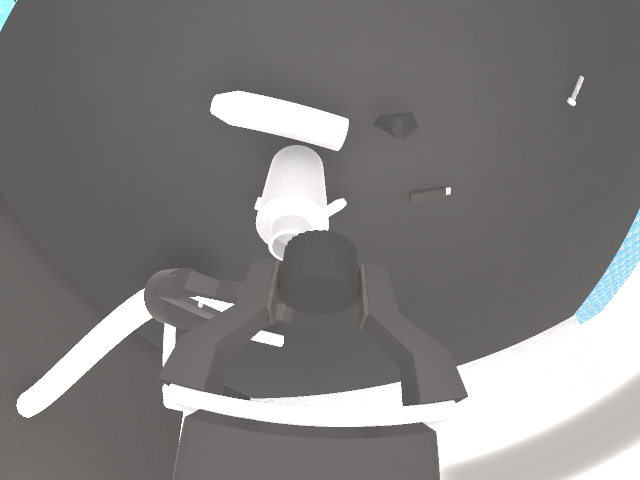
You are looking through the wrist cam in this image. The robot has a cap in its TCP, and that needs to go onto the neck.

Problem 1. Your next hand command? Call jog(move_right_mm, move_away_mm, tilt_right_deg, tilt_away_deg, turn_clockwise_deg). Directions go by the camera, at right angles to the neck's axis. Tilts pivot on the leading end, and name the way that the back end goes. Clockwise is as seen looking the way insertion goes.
jog(-15.9, 19.4, 5, -6, 0)

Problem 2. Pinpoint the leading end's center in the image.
(321, 255)

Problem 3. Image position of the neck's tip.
(290, 247)

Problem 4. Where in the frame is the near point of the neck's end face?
(290, 230)

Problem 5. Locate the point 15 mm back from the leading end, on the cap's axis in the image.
(319, 282)

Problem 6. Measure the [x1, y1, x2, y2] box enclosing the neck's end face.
[268, 231, 312, 262]

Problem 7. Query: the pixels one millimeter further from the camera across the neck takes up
1.2

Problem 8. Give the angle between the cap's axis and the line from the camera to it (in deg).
52

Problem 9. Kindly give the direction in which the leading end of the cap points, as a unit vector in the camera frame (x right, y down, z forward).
[0.06, -0.75, 0.66]

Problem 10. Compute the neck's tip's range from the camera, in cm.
15.2 cm

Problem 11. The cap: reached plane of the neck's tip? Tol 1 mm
no

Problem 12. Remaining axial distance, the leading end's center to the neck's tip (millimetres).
25.0 mm

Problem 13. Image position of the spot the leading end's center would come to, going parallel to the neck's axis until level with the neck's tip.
(319, 222)
